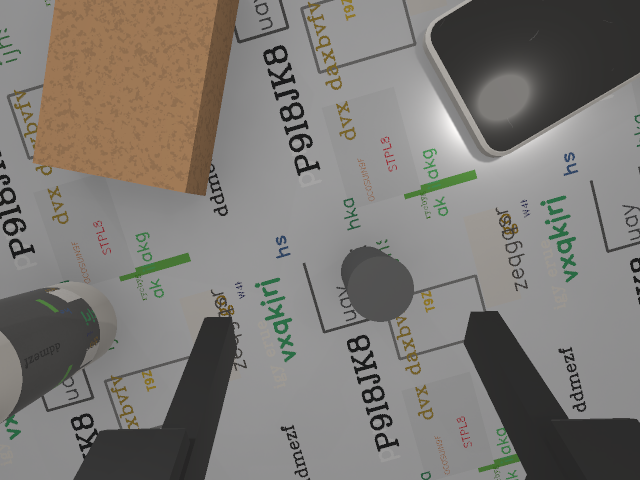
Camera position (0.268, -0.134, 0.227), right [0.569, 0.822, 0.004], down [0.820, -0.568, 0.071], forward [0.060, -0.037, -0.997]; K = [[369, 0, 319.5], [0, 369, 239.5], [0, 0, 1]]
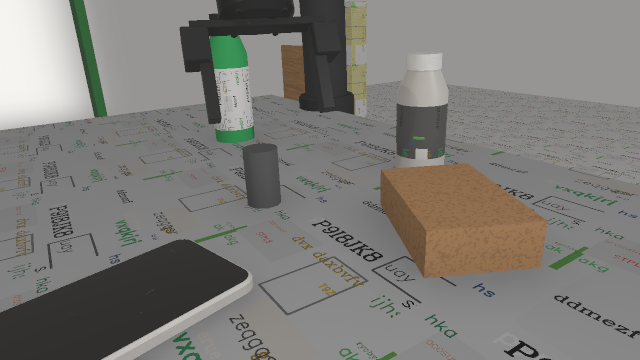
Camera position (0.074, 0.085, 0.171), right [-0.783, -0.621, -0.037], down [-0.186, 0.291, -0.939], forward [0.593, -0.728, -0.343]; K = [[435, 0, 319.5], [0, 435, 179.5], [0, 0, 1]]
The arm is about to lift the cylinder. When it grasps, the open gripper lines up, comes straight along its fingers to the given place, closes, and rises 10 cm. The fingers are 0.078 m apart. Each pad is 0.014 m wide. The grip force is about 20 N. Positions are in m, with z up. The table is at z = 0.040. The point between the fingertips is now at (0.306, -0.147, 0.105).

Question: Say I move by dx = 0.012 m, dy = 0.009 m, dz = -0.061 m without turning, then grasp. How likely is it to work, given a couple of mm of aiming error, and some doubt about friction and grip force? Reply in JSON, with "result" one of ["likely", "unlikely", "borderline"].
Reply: {"result": "borderline"}
